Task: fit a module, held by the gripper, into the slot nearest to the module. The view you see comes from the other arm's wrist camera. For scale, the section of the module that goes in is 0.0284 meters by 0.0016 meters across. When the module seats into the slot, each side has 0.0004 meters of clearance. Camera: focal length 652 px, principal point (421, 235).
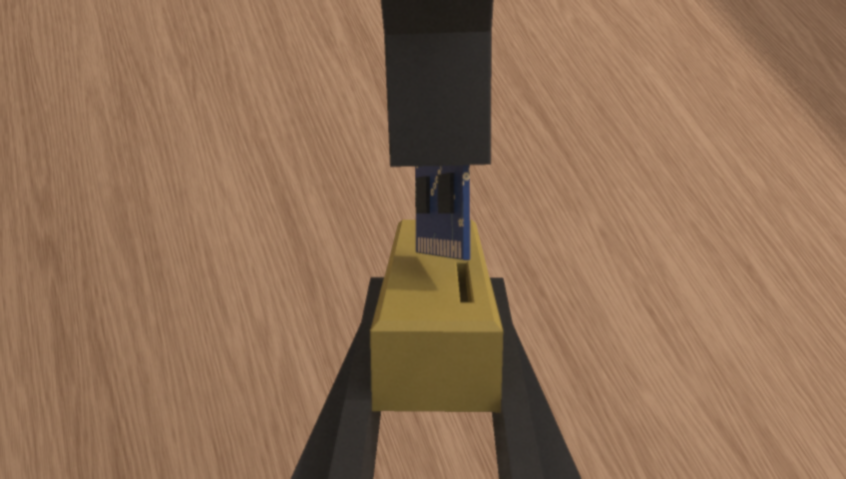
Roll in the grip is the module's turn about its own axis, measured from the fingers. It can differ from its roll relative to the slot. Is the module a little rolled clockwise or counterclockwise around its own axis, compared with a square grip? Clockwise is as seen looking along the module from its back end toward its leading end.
counterclockwise
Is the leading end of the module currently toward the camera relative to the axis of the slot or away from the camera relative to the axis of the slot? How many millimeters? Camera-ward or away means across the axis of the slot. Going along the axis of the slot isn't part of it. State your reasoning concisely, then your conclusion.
Leading end at (440, 256), slot at (463, 279)
Gap along the axis ≈ 3.8 mm
Pushed straight in, it lands at (440, 271)
Its miss has a component of 7.6 px away from the camera
Scale that way ≈ 1.33 px/mm
Offset = 7.6 / 1.33 = 5.7 mm
=> away, 5.7 mm
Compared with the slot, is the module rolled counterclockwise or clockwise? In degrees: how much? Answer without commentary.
counterclockwise, 23 degrees
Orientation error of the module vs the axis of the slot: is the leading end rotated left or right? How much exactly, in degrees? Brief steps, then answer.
Leading end at (440, 256)
20 mm back along its center line: (440, 170)
If it were straight, that would be at (441, 171)
The difference has a component of 1.5 px left
At about 4.37 px/mm, that's 1.5 / 4.37 = 0.3 mm
Its back end leans asin(0.3 / 20) = 1° that way, so its leading end points right
=> right, 1 degree
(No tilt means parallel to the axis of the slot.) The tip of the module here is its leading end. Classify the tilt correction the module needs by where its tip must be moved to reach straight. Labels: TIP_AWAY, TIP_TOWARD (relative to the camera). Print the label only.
TIP_AWAY
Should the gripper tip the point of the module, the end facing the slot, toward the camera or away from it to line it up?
Away from it
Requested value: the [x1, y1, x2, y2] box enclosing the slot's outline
[456, 261, 472, 302]
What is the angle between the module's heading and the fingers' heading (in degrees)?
12 degrees
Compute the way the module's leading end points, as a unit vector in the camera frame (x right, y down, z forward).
[0.01, 1.00, 0.04]
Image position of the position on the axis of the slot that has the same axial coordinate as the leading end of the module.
(463, 263)
